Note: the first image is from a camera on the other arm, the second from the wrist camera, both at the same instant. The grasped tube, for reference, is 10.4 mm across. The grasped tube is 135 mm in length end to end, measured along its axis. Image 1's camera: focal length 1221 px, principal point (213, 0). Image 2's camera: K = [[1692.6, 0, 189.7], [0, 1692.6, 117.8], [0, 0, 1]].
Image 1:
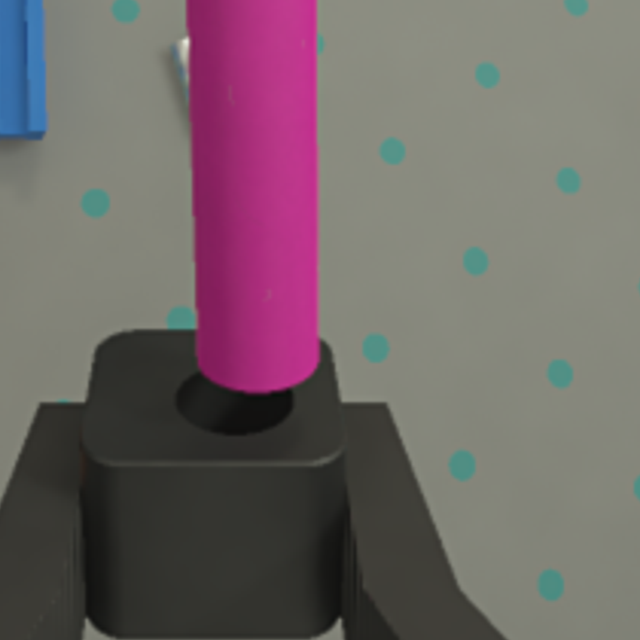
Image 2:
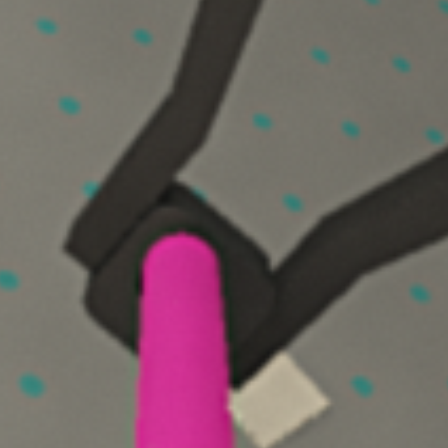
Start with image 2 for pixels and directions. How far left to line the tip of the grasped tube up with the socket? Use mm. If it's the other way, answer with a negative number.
0.7

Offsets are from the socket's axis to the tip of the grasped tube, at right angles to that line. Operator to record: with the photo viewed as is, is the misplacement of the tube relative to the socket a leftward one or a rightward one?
Rightward

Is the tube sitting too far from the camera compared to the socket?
No

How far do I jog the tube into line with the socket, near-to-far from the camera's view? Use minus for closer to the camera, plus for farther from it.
+4.0 mm

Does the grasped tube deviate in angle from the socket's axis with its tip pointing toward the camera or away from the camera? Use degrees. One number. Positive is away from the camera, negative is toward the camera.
-1

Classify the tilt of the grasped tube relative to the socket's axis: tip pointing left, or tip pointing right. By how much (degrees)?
Left, 1°

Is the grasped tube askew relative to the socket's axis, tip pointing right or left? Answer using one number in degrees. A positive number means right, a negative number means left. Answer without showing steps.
-1

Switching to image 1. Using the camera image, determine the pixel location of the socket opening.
(234, 398)

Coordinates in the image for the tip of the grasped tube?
(257, 356)

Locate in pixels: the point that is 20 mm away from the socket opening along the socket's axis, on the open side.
(235, 196)

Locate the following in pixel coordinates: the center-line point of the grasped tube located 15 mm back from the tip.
(254, 196)

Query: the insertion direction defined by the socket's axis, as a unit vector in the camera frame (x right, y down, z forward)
[0.00, 0.96, 0.28]

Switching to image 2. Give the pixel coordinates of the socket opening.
(175, 285)

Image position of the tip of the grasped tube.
(181, 271)

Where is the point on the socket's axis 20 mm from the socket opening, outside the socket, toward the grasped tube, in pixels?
(173, 327)

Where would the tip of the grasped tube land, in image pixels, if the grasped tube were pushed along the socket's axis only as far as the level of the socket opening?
(181, 258)

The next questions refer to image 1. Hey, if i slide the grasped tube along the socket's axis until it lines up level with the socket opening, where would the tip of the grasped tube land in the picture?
(257, 422)

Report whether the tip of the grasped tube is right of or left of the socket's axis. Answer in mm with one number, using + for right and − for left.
2.0

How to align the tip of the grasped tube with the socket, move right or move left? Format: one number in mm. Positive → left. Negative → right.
2.0
